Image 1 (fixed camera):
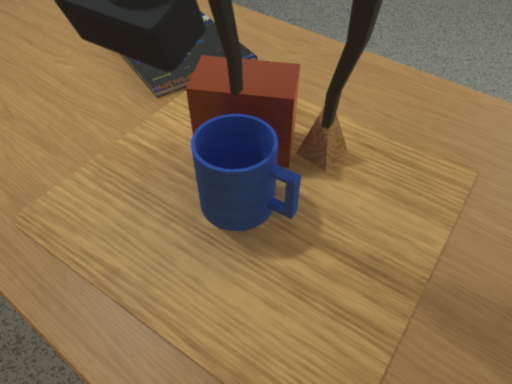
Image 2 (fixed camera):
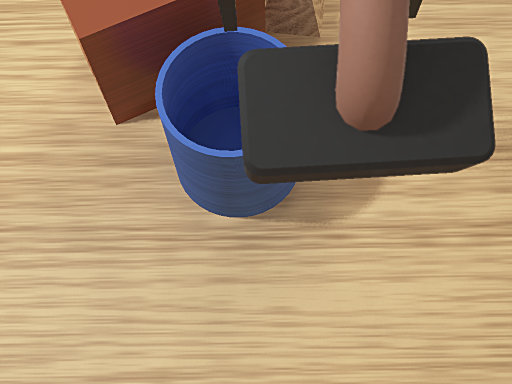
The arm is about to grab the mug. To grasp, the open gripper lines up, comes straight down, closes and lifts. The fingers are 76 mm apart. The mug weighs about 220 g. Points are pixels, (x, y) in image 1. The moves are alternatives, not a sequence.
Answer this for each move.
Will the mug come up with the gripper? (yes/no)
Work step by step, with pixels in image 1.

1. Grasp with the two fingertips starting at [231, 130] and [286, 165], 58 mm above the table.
Way in: clear.
The fingers overlap it by 28 mm from their tips.
They meet a corner or a slope.
That's too steep for friction to hold.
Answer: no

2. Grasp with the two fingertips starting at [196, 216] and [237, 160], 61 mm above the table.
Way in: clear.
The fingers overlap it by 24 mm from their tips.
Width at the pads: 4 mm
Once gripped, the pads press on it head-on.
Weight: about 220 g
Center of mass: [241, 180], 38 mm horizontally from the middle of where it's gripped
The pads can hold that.
Answer: yes

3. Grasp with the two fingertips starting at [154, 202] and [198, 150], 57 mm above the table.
Way in: a finger hits the mug at [201, 127].
Answer: no
